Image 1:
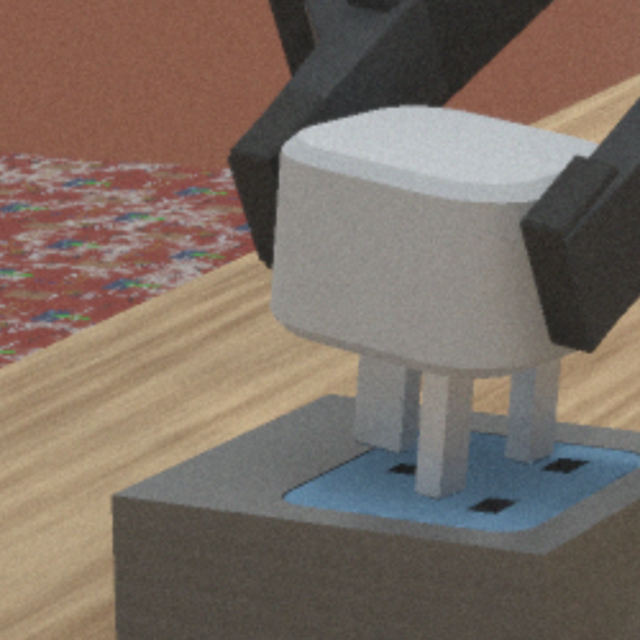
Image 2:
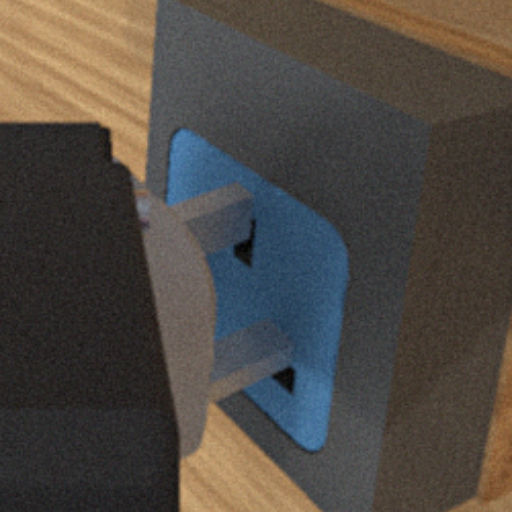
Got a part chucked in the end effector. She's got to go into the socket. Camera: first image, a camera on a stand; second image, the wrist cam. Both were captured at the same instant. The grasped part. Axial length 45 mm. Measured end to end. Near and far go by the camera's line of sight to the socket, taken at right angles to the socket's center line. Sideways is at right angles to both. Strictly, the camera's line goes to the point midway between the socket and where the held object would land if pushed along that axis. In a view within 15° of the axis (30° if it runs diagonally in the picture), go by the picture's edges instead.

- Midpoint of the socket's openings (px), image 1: (467, 477)
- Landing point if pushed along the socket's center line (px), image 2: (249, 246)

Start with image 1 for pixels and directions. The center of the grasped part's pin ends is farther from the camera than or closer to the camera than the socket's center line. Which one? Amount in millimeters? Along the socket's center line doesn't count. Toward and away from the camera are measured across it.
4 mm farther
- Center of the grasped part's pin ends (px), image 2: (241, 248)

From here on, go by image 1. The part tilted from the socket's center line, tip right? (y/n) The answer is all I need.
No

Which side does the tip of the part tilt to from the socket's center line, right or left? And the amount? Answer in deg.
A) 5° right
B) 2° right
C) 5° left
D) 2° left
C
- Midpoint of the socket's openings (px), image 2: (240, 279)
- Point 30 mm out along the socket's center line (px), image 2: (76, 330)
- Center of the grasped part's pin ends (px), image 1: (428, 459)

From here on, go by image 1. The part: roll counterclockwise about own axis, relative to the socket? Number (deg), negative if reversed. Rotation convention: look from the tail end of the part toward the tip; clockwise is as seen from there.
-6
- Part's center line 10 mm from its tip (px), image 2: (189, 269)

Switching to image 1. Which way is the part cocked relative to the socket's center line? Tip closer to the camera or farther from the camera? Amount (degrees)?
3° farther
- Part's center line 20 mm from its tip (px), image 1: (439, 321)
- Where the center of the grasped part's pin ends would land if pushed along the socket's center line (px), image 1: (428, 469)

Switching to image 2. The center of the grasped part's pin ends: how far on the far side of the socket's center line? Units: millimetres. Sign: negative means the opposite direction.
-5

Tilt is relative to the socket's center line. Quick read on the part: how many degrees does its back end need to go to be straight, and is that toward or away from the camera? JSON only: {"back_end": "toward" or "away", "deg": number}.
{"back_end": "toward", "deg": 4}

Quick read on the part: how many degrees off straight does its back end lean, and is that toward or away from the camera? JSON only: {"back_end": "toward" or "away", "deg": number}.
{"back_end": "away", "deg": 4}
